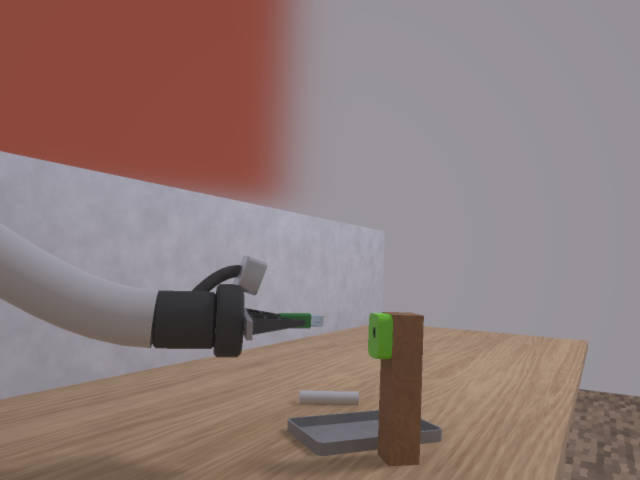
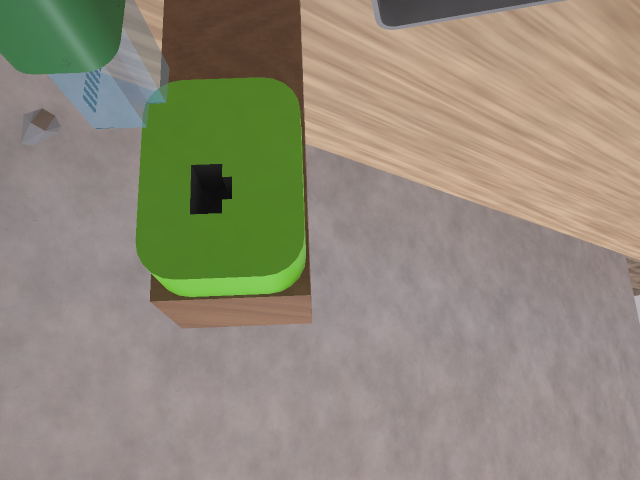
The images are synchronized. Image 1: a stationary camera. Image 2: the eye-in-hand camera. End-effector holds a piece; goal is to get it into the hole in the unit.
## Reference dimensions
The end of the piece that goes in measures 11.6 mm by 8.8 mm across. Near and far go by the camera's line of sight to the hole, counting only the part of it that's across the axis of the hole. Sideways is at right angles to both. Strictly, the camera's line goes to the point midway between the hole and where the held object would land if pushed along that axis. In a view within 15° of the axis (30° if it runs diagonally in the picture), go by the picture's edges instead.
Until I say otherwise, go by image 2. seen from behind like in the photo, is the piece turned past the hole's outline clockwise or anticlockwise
clockwise
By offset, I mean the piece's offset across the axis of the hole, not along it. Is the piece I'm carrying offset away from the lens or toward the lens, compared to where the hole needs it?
It's offset toward the lens.
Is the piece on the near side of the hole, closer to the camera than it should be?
Yes
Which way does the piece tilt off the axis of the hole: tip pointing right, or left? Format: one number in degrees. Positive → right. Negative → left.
3.4
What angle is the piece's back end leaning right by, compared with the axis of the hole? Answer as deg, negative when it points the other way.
-3.4
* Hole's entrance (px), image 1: (374, 332)
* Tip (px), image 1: (322, 321)
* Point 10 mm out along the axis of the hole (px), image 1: (365, 332)
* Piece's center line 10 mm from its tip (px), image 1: (314, 320)
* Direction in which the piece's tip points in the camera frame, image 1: [0.96, 0.05, 0.28]
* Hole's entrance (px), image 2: (206, 188)
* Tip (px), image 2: (125, 88)
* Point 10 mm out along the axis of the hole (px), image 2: (197, 169)
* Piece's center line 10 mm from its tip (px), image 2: (92, 38)
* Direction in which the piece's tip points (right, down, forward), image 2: [0.07, 0.31, 0.95]
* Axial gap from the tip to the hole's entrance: 60.0 mm
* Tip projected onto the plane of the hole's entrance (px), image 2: (208, 239)
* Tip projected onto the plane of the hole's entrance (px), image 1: (374, 321)
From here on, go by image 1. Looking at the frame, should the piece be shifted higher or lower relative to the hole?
Lower
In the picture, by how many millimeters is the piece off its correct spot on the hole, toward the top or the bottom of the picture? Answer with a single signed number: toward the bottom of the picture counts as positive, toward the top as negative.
-12.0 mm
